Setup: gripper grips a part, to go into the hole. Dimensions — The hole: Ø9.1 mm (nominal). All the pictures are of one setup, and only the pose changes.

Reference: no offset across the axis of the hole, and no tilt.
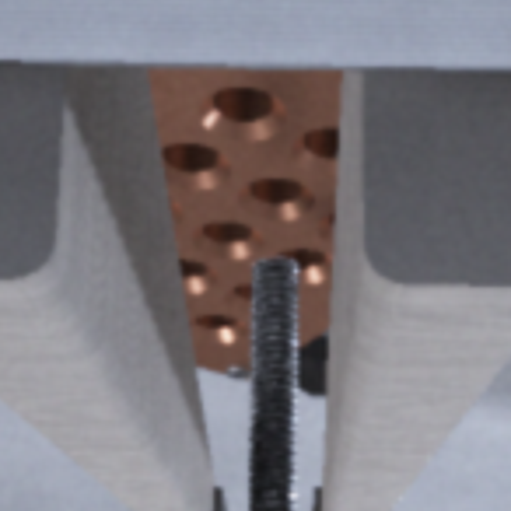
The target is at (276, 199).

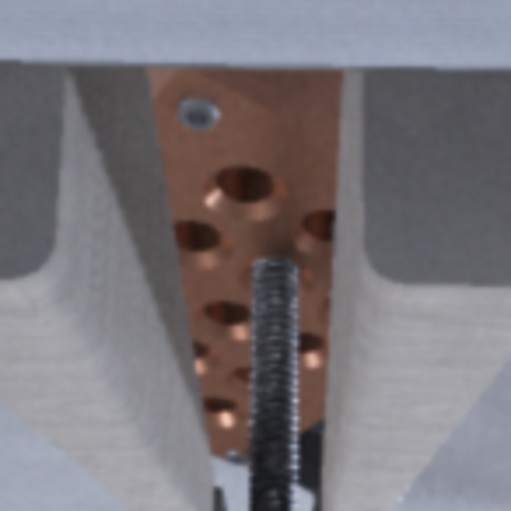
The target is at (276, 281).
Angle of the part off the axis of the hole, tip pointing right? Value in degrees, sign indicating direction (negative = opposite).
-2
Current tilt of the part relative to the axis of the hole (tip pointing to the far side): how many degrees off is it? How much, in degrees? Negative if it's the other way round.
-6
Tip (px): (275, 266)
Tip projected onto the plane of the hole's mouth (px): (276, 255)

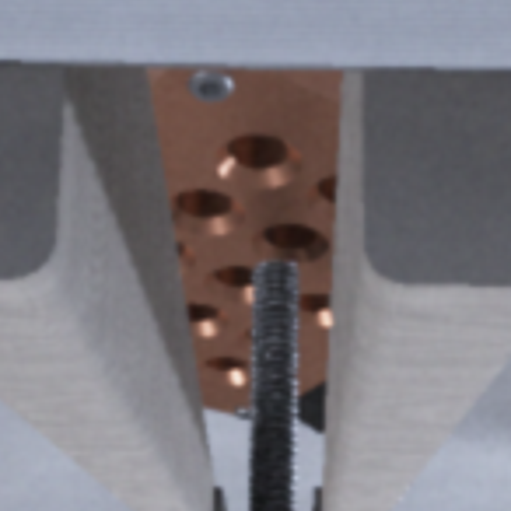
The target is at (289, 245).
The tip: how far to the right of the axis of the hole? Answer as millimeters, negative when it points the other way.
-2.3
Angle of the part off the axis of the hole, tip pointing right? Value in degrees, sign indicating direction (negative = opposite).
0
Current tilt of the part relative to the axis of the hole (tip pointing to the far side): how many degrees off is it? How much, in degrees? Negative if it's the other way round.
0
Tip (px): (276, 270)
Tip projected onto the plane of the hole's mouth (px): (276, 249)

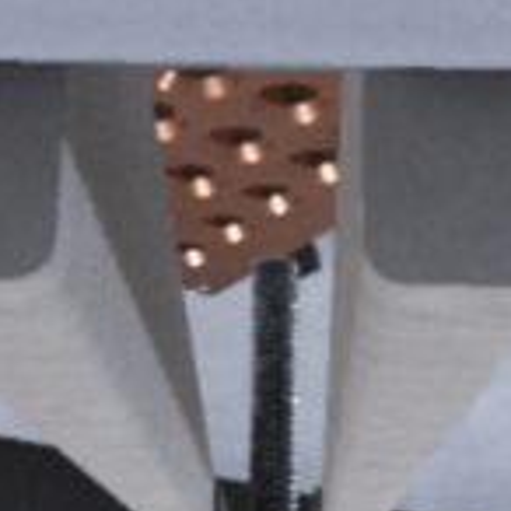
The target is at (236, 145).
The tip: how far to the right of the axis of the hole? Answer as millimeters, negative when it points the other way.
5.8
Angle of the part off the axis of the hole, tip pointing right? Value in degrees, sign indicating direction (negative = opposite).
3
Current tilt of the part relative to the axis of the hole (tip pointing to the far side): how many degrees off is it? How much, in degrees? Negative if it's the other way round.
9
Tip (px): (275, 266)
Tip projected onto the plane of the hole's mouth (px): (270, 141)

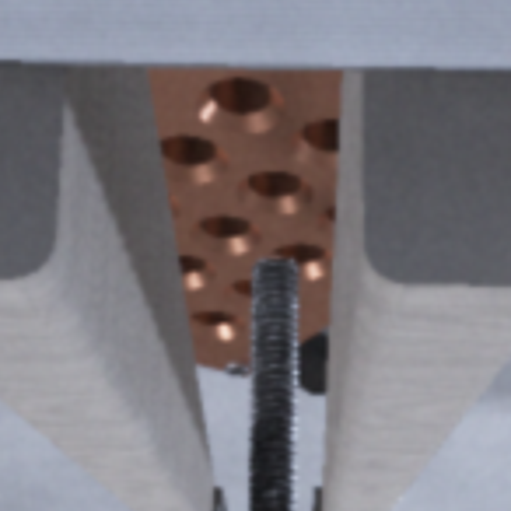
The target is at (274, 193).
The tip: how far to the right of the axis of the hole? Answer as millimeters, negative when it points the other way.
0.2
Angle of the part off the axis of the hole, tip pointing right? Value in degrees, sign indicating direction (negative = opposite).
0
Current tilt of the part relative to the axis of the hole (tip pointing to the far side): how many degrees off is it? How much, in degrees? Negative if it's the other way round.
0
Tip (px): (275, 266)
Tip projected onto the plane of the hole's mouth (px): (276, 201)

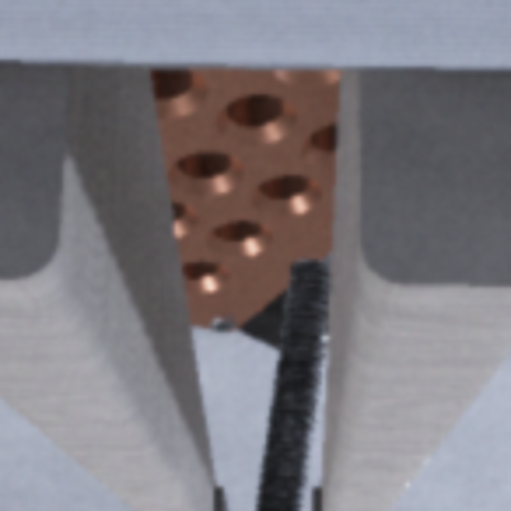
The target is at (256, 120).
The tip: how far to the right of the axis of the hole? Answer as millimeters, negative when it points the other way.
6.4
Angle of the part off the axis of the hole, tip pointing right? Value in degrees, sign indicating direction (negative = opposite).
14
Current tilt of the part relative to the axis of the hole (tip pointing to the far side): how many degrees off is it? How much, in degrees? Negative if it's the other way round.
1
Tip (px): (314, 268)
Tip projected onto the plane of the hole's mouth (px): (300, 161)

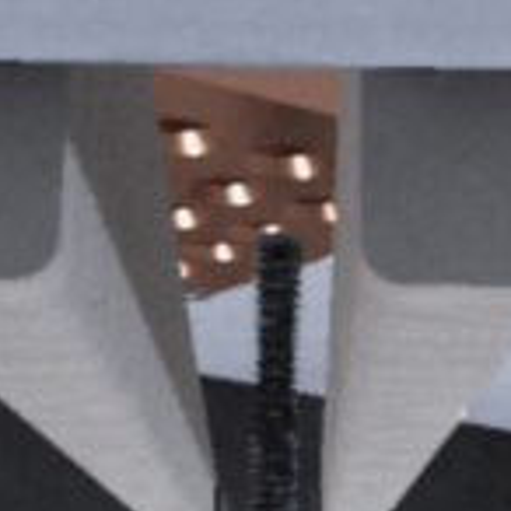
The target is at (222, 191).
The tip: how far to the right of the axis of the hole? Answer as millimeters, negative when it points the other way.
8.3
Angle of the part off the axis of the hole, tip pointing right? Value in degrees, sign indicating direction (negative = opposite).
1
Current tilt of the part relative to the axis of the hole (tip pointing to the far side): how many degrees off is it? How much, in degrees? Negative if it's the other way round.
-7
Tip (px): (279, 234)
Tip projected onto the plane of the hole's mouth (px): (279, 206)

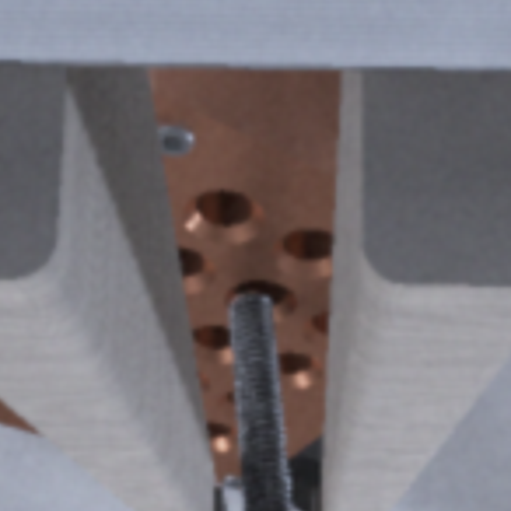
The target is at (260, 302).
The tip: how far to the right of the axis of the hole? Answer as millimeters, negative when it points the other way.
-1.7
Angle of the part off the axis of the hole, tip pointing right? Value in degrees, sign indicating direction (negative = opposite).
-5
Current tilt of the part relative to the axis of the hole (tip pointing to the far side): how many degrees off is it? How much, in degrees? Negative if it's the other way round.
7
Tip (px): (250, 306)
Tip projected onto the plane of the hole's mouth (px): (250, 301)
